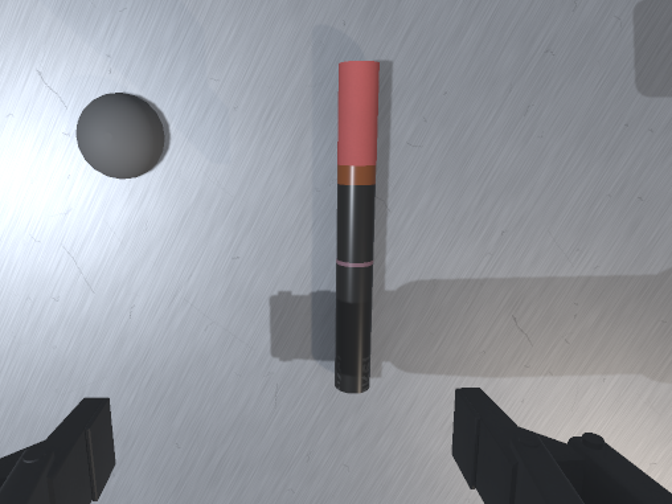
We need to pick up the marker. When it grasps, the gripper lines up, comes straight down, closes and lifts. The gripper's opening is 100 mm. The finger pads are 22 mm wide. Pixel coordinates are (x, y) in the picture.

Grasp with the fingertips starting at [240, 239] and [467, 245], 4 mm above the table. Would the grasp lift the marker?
Yes.
